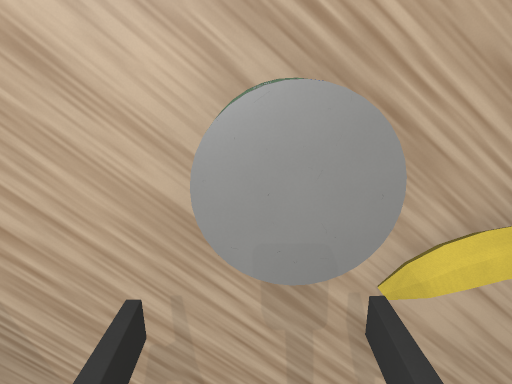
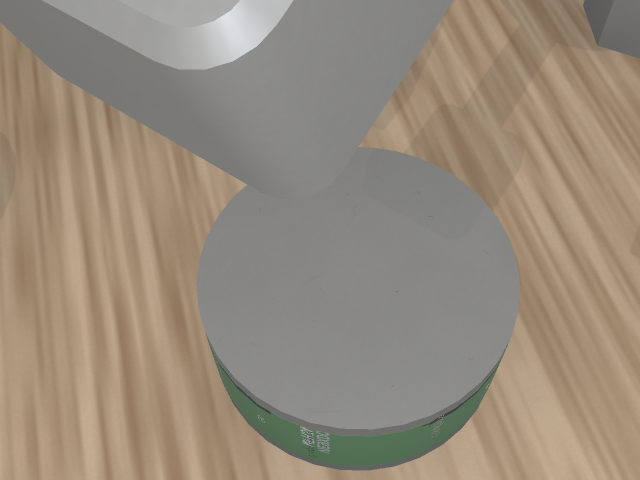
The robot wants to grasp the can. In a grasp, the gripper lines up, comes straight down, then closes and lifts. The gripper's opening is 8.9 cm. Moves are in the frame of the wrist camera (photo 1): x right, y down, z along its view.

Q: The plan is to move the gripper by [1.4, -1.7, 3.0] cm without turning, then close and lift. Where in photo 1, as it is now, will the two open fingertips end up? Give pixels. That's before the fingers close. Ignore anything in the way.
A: [193, 262] and [376, 259]

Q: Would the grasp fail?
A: Yes
